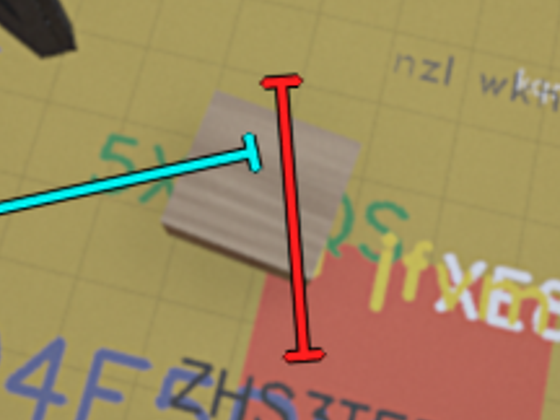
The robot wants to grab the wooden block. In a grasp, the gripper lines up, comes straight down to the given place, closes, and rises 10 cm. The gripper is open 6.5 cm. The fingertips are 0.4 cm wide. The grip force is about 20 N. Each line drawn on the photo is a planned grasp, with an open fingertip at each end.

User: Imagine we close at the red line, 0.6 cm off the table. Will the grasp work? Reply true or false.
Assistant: true
